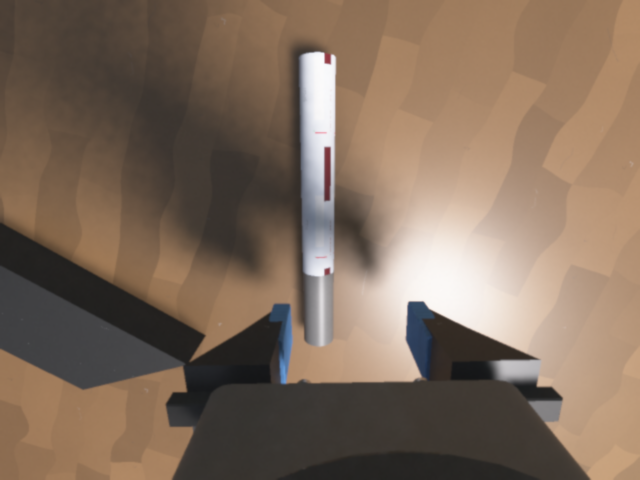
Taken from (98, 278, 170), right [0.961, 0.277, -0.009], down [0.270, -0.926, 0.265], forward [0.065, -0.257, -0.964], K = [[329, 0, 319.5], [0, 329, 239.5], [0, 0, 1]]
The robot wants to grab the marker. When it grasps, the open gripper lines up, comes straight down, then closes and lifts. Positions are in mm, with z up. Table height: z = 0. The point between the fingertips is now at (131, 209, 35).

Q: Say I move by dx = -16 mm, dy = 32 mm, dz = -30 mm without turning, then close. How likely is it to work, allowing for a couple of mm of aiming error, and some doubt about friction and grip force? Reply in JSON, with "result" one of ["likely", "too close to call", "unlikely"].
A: {"result": "likely"}

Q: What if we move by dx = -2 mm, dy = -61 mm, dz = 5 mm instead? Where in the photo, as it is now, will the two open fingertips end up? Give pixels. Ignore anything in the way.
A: (255, 436) and (362, 435)

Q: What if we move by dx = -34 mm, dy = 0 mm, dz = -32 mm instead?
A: (235, 277) and (331, 275)

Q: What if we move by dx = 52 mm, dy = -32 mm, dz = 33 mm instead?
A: (390, 467) and (523, 466)

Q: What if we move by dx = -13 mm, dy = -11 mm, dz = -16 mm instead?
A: (265, 319) and (367, 317)

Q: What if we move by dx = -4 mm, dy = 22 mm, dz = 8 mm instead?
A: (295, 285) and (421, 282)

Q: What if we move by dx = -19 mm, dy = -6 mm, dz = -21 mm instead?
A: (256, 303) and (357, 301)

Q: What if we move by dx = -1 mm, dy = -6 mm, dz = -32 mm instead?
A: (292, 303) and (386, 301)
